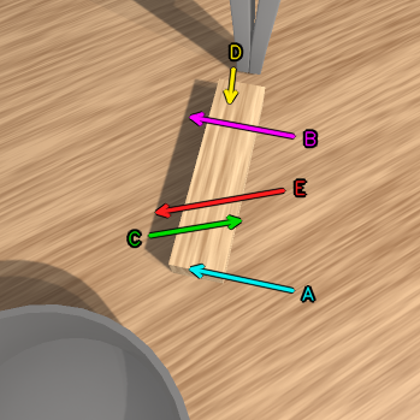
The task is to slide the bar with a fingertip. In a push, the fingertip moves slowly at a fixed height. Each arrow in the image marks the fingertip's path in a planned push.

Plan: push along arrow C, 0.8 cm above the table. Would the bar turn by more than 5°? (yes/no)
yes
